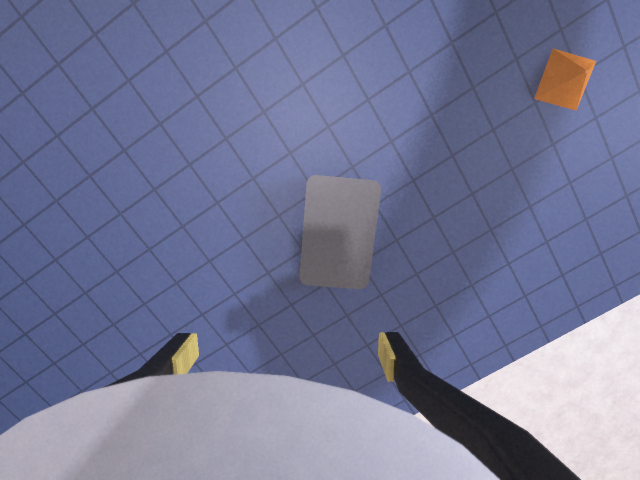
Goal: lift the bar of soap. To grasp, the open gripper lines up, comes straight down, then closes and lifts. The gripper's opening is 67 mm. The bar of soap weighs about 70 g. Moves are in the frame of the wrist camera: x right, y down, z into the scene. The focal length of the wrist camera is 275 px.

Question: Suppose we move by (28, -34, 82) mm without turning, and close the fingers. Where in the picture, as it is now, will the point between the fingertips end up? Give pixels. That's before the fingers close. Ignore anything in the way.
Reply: (344, 247)

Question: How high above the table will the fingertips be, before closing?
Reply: 30 mm

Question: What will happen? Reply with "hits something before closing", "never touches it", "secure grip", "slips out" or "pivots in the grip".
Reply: never touches it

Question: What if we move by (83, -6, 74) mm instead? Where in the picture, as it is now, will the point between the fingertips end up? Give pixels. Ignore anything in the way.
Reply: (431, 291)

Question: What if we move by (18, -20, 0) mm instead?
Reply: (336, 289)

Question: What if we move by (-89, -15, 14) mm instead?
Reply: (83, 295)

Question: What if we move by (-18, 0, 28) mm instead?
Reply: (256, 321)

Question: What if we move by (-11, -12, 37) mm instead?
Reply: (276, 291)

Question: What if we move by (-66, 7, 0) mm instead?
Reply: (111, 361)

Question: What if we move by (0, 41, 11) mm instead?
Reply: (291, 432)

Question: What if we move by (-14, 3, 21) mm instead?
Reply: (262, 333)
